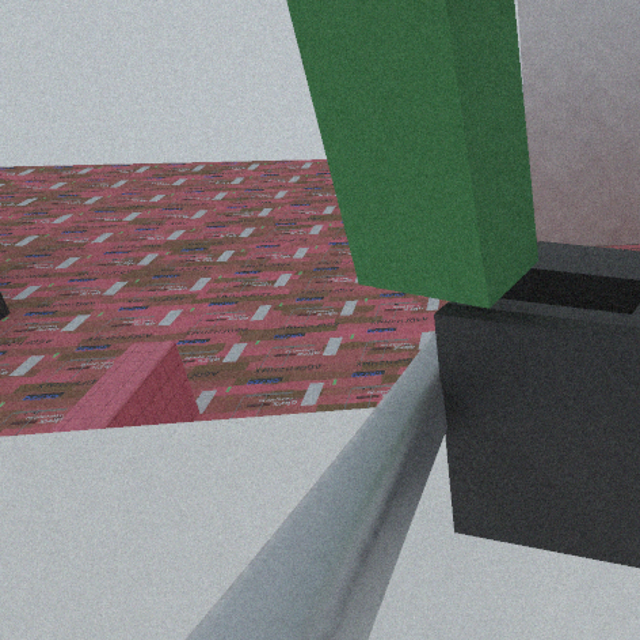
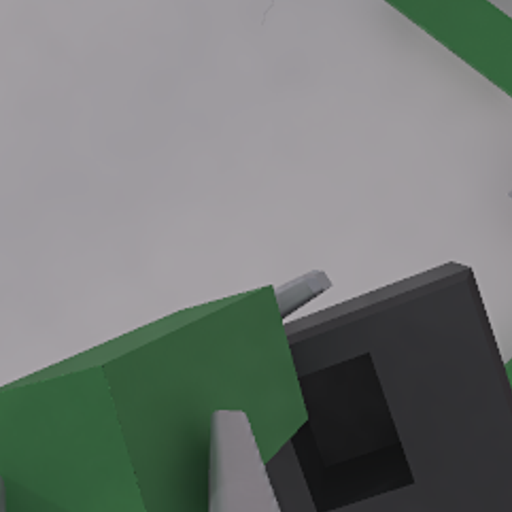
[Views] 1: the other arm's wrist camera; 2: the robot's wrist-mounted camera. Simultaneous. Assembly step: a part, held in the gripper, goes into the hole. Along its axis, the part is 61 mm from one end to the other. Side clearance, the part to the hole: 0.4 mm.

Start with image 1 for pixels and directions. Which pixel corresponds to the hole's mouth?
[577, 289]
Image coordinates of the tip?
[451, 272]
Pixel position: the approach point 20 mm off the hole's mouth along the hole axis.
[577, 141]
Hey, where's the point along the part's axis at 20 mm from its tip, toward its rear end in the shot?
[424, 116]
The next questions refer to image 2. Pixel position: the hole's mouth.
[343, 435]
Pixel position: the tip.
[243, 364]
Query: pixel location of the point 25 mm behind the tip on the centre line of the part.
[188, 401]
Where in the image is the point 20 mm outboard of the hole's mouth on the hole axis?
[340, 463]
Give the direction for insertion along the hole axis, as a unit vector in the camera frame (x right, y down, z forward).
[0.18, -0.22, 0.96]
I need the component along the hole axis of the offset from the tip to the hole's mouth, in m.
0.0036
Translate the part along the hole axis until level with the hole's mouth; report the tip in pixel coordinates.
[246, 361]
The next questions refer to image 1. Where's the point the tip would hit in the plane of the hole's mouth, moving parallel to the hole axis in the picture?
[453, 298]
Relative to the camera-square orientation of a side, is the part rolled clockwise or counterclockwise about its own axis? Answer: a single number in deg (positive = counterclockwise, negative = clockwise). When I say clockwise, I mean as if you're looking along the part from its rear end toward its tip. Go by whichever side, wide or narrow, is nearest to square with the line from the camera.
-36
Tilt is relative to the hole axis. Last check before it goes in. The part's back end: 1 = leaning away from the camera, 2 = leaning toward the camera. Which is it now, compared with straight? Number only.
2
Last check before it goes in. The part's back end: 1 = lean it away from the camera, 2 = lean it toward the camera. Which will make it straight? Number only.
1
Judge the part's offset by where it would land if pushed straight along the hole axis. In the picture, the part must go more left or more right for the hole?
More right
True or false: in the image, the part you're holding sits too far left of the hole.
True
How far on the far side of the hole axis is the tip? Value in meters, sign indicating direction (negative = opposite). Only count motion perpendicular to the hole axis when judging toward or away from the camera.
-0.0026
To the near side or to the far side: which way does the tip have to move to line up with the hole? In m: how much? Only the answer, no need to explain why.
0.0026 m to the far side
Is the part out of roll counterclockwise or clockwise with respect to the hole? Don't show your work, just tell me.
clockwise
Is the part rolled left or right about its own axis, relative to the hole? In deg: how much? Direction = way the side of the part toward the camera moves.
5° left
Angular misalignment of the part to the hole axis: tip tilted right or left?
right
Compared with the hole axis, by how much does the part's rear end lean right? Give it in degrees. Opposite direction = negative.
-4
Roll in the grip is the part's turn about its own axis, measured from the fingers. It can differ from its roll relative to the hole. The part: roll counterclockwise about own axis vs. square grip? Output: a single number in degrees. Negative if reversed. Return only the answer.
18
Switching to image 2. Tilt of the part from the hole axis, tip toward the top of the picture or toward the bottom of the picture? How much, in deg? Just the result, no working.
4° up
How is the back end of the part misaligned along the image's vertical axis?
Tilted down
